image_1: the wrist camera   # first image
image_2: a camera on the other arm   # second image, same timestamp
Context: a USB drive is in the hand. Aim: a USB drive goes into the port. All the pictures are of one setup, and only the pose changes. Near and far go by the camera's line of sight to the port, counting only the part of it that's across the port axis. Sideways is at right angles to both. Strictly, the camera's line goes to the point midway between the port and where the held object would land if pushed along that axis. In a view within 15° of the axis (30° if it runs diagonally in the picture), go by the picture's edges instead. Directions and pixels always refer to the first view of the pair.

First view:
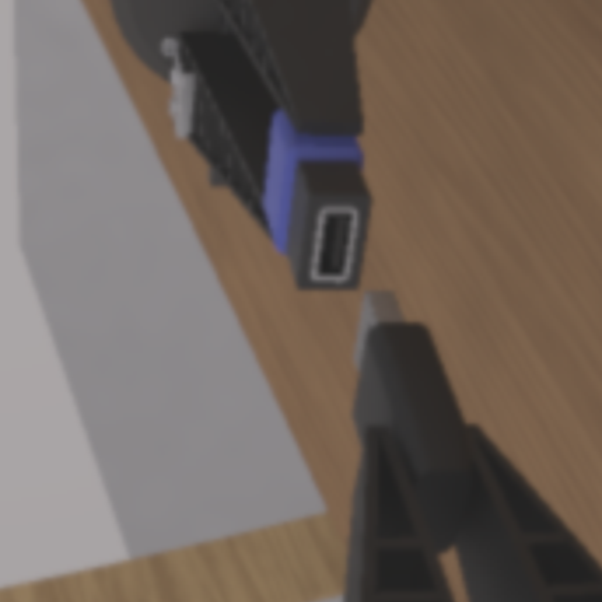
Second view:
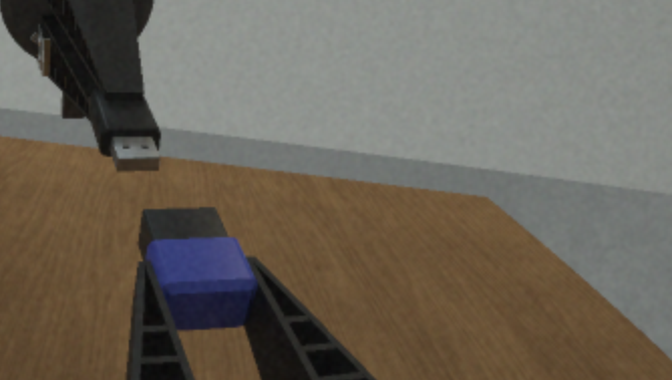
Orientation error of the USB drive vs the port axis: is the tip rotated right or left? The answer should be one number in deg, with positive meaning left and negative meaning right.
-0.1

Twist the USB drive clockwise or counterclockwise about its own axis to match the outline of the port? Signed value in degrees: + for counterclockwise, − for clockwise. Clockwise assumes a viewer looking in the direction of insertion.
0.0

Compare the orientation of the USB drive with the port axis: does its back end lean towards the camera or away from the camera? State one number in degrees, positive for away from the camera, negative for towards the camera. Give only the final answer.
-0.4

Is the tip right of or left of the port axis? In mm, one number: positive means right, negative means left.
2

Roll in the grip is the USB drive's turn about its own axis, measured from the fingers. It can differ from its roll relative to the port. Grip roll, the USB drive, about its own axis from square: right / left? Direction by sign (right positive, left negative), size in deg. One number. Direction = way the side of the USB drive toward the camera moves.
0.0

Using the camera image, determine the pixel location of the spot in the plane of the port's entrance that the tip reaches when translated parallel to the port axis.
(338, 224)

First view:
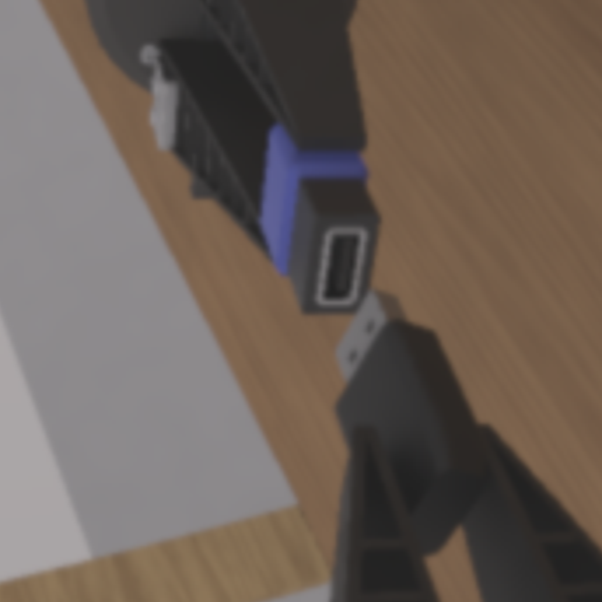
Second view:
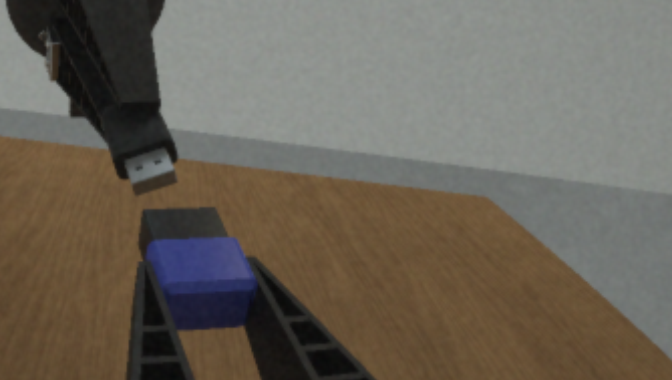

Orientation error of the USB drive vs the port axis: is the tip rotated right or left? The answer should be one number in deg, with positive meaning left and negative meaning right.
0.0

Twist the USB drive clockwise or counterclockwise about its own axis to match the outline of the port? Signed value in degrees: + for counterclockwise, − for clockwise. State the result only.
19.8

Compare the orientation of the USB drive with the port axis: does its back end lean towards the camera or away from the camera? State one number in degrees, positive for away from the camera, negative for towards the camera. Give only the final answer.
0.0

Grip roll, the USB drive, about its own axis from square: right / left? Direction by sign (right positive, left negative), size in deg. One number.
19.8

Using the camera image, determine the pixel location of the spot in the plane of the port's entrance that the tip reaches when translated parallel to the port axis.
(338, 257)
